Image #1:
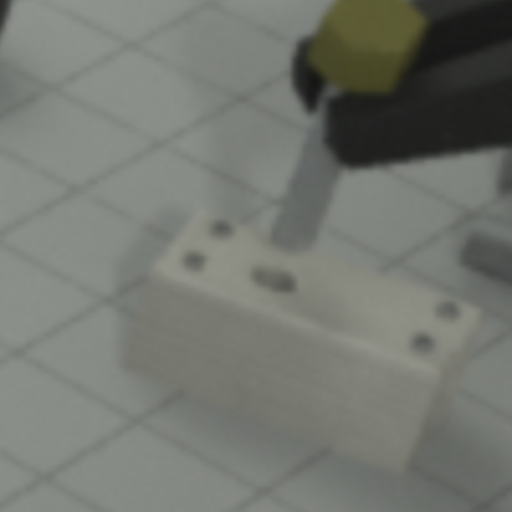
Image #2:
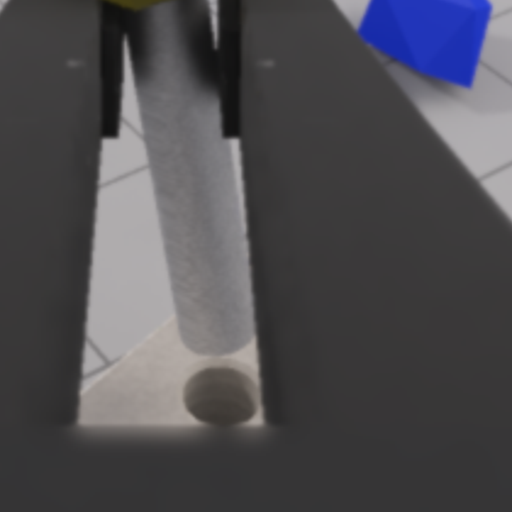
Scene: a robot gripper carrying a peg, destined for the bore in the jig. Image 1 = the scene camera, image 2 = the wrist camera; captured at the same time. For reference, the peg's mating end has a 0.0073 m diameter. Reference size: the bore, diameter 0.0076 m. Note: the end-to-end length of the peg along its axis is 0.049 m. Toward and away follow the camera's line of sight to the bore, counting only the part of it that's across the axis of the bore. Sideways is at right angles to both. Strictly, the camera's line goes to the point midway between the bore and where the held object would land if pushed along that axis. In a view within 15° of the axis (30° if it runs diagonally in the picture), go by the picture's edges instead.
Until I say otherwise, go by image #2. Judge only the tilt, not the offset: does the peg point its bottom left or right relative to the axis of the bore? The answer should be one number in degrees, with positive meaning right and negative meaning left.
11
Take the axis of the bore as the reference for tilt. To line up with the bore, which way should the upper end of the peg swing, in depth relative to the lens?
Toward the lens
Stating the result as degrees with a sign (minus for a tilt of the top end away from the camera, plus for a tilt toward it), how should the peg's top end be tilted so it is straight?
+3°
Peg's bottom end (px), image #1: [291, 240]
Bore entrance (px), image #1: [276, 277]
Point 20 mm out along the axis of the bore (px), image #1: [310, 178]
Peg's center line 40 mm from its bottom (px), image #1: [358, 61]
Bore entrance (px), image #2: [222, 392]
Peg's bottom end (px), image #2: [219, 331]
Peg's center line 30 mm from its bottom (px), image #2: [174, 60]
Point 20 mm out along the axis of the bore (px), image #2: [235, 236]
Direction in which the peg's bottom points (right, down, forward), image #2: [0.14, 0.88, 0.46]
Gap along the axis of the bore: 8.1 mm
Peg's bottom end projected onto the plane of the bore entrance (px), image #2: [214, 392]
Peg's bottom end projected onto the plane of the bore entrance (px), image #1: [278, 280]
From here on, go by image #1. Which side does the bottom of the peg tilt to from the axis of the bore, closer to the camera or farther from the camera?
Farther
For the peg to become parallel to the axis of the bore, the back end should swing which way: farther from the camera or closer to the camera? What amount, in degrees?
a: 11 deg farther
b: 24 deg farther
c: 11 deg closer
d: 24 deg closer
a
